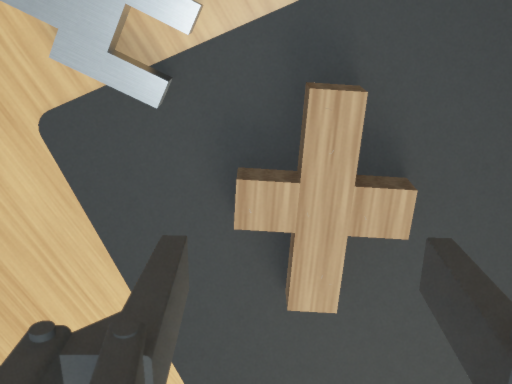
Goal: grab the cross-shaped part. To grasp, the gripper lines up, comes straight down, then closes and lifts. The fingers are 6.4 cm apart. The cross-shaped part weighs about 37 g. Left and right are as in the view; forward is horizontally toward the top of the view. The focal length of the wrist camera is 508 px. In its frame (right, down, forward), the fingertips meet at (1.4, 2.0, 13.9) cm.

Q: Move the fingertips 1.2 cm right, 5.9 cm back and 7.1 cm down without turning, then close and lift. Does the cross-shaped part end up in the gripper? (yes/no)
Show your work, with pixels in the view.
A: Open fingertips: (241, 304) and (385, 305)
Their height above the table: 2.7 cm
Way in: clear.
Between the pads: nothing. They close 1.0 cm short of it.
Answer: no
